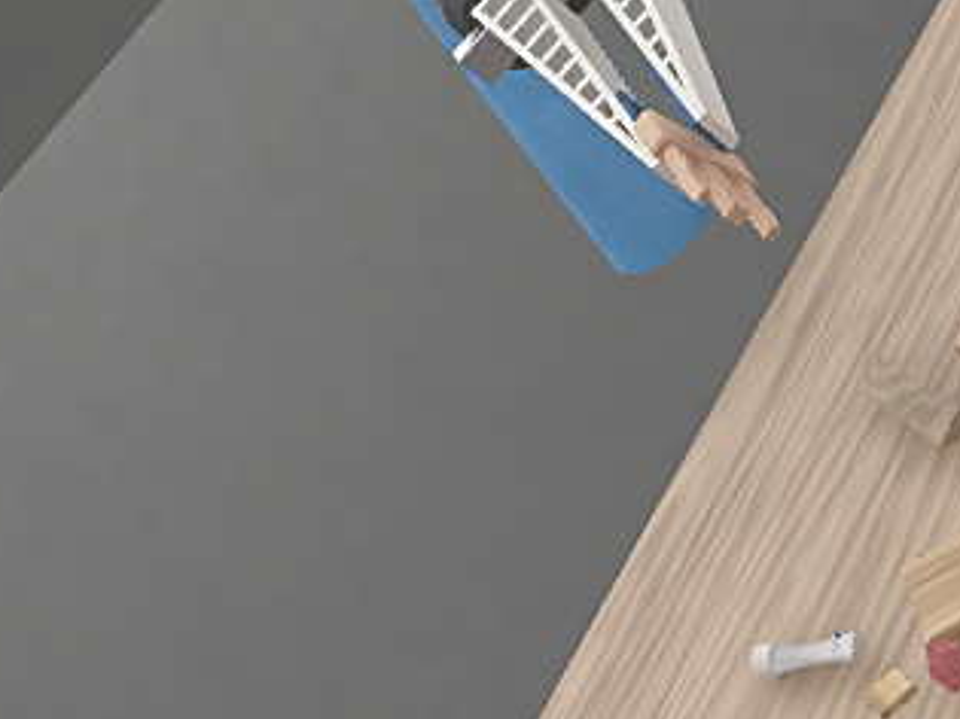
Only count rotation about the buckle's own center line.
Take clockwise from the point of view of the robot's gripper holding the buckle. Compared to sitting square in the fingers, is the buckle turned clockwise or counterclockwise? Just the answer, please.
clockwise

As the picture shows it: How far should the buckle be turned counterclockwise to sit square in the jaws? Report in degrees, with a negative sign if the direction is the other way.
-10

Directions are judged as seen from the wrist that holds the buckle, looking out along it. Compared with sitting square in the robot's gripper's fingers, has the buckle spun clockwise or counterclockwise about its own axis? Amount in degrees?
clockwise, 10°

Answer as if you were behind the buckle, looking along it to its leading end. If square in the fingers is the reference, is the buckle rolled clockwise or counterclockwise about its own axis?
clockwise
